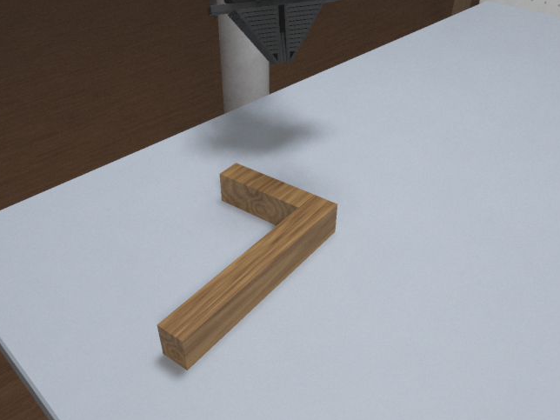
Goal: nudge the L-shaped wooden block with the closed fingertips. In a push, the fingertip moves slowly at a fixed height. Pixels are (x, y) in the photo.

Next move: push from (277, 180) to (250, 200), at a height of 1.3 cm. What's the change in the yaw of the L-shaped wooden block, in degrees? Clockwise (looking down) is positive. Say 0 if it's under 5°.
-13
